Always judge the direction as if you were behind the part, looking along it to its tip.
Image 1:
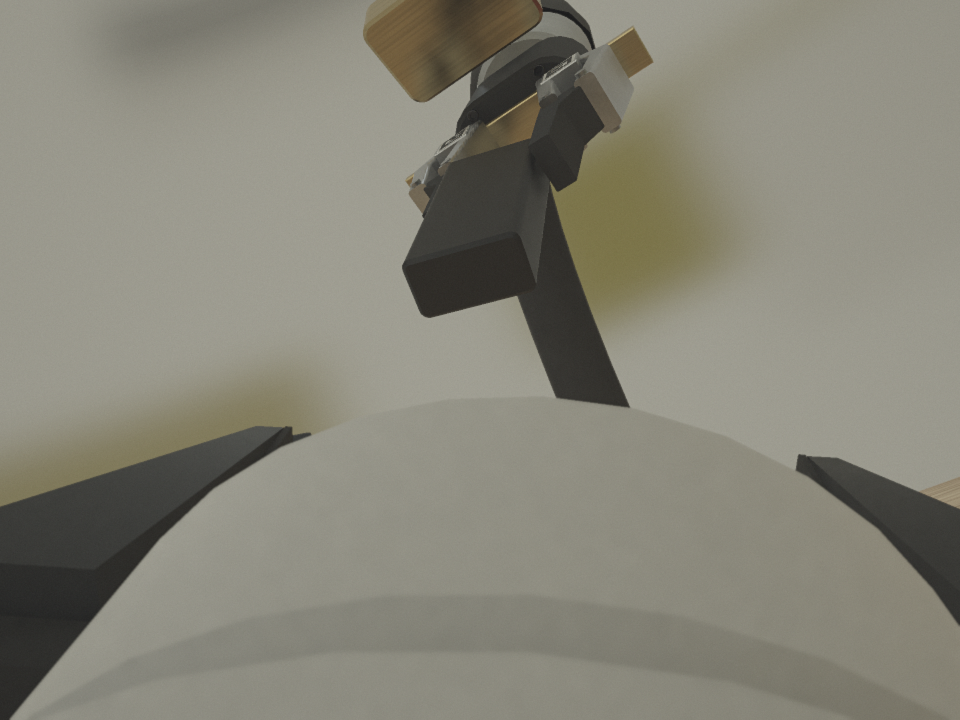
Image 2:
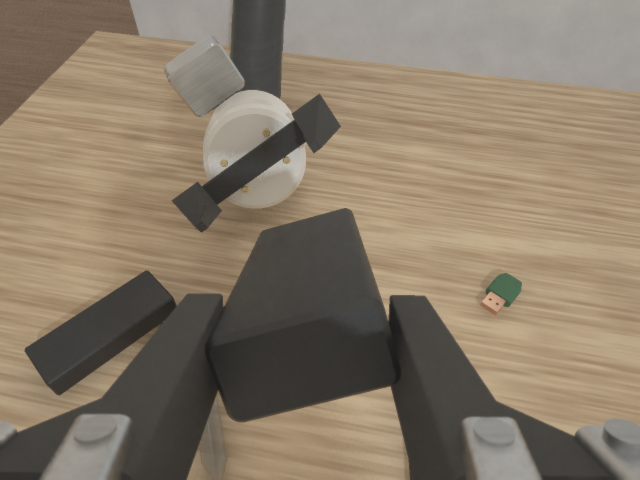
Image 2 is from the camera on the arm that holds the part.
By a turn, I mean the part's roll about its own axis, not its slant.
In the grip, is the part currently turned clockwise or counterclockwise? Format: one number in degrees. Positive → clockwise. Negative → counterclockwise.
-16.0
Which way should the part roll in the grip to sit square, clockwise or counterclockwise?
clockwise
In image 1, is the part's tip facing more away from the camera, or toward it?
toward
